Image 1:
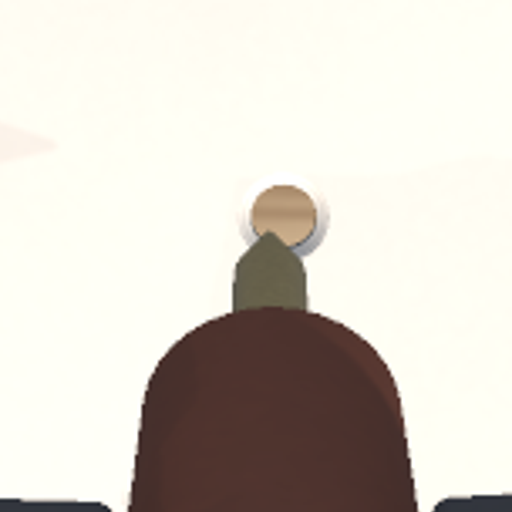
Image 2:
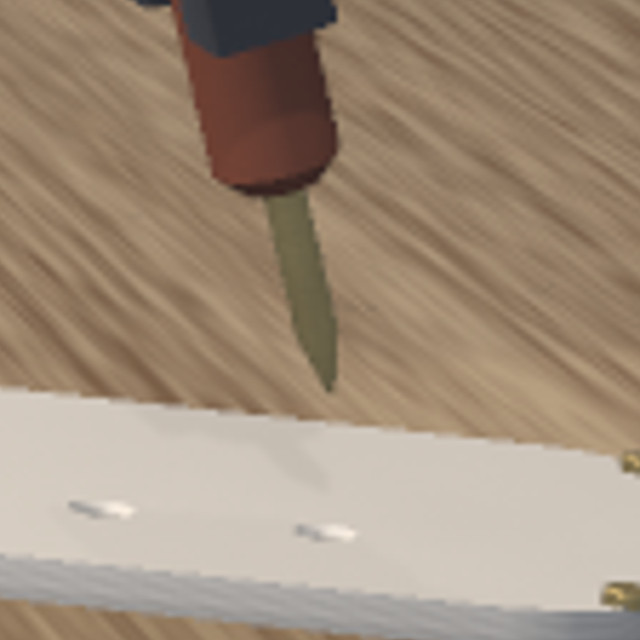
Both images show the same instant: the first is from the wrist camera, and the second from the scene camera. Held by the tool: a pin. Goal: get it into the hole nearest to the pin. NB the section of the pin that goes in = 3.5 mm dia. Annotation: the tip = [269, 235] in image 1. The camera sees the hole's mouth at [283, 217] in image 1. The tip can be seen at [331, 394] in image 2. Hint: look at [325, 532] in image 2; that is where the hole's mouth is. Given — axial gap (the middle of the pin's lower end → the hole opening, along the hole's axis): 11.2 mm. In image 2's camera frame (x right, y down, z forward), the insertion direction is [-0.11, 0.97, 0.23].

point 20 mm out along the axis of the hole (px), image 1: [284, 241]
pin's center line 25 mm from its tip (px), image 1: [272, 478]
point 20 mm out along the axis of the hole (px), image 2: [347, 290]
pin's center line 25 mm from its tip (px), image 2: [263, 103]
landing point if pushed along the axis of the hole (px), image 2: [319, 529]
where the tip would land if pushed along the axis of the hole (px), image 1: [270, 222]
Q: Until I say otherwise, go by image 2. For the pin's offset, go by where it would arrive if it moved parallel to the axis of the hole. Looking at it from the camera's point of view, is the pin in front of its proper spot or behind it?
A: behind
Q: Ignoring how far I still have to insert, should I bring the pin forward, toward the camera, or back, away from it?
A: I should bring it forward.
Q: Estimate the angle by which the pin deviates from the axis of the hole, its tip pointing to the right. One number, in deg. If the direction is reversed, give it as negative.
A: 17.7
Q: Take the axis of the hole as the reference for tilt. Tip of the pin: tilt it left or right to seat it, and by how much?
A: Left by 17.7°
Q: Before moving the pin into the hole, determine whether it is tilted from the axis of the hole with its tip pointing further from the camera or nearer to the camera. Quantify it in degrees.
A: further, 6.8 degrees
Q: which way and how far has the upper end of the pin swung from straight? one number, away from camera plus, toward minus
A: -6.8°
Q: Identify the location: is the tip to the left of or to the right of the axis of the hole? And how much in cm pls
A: left, 0.05 cm
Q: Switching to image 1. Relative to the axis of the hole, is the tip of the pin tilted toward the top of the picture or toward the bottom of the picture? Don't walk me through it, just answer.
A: up
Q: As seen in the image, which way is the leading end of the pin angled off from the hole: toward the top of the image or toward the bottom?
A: top
